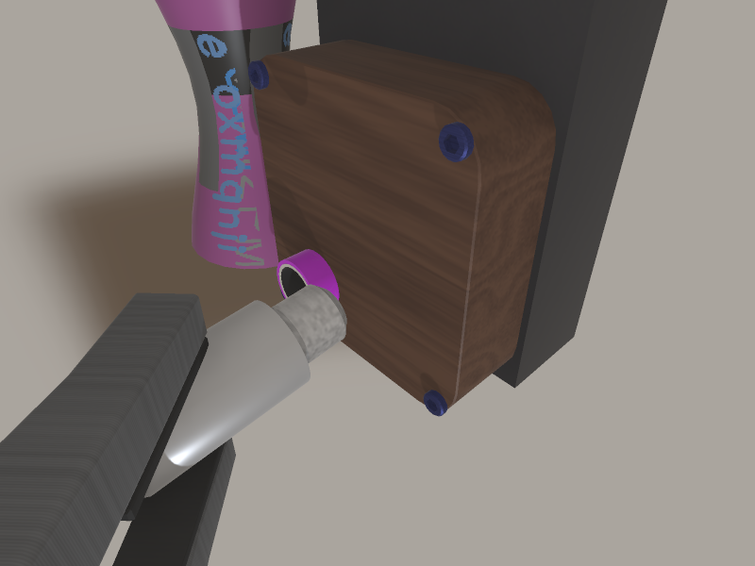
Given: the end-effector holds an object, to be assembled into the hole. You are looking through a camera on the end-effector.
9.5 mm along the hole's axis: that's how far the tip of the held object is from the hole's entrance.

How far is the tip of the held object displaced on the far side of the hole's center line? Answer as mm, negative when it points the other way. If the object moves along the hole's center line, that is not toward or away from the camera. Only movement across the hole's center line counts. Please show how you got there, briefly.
Tip at (332, 307), hole at (295, 290)
Gap along the axis ≈ 9.5 mm
Pushed straight in, it lands at (364, 289)
Its miss has a component of 60.5 px towards the camera
Scale that way ≈ 1.83 px/mm
Offset = 60.5 / 1.83 = 33.1 mm
Final answer: -33.1
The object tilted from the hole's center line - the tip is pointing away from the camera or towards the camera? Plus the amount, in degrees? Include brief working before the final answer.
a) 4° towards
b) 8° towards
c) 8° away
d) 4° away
If it were straight, the object would be seen about 63° from end-on
It's seen about 67° from end-on
Its rear end leans 67 - 63 = 4° away from the camera, so its tip points towards the camera
Final answer: a
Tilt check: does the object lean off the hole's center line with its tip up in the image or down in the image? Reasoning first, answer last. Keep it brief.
Tip at (332, 307)
30 mm back along its center line: (212, 387)
If it were straight, that would be at (208, 375)
The difference has a component of 12.2 px down in the image
At about 5.24 px/mm, that's 12.2 / 5.24 = 2.3 mm
Its rear end leans asin(2.3 / 30) = 4° that way, so its tip points up in the image
Final answer: Up
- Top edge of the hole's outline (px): (283, 267)
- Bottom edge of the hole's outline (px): (308, 313)
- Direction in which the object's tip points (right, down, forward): [0.73, -0.49, 0.48]
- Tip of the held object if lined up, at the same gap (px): (267, 305)
